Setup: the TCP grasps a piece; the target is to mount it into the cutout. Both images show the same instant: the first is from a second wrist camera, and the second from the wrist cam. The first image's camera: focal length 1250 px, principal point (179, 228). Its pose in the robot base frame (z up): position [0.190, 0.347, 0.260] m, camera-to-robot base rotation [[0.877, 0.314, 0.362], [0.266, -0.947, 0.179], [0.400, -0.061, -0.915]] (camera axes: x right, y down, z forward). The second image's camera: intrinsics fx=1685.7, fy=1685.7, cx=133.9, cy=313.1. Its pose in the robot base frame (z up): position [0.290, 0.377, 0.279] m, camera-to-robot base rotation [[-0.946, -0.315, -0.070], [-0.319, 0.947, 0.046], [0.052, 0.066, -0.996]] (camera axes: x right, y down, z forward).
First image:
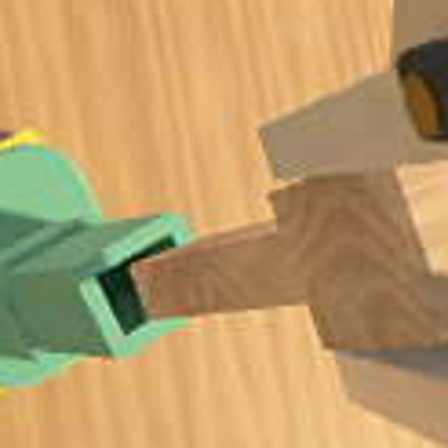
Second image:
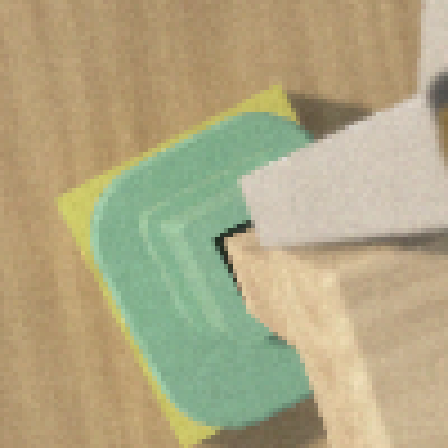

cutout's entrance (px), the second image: (285, 249)
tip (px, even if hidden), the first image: (174, 278)
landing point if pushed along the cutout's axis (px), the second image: (278, 254)
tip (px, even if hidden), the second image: (288, 257)

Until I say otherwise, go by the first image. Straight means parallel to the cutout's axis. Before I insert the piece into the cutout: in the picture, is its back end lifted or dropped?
Lifted
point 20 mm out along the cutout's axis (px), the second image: (311, 254)
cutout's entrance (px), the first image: (148, 283)
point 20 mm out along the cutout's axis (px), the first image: (199, 281)
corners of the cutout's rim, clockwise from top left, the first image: (94, 276), (170, 232), (200, 291), (124, 336)
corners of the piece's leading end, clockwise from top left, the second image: (230, 242), (325, 209), (345, 270), (250, 303)
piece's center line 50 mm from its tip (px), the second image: (382, 301)
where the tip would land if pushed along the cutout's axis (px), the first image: (153, 280)
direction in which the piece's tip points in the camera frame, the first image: [-0.38, 0.11, 0.92]
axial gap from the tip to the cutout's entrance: 8 mm

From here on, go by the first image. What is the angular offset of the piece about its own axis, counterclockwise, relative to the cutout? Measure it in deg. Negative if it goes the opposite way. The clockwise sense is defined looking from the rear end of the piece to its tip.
-8

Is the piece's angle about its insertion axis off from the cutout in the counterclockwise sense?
No.
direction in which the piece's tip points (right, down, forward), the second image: [-0.08, -0.11, 0.99]

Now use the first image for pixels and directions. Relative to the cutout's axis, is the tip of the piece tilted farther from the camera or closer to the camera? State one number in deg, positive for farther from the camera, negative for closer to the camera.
1

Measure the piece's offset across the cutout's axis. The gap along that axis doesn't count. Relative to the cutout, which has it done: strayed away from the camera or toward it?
away

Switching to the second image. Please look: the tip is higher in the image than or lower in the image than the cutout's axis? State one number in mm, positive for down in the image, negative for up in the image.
1

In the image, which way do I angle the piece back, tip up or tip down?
Tip down

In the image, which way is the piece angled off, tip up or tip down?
Tip up
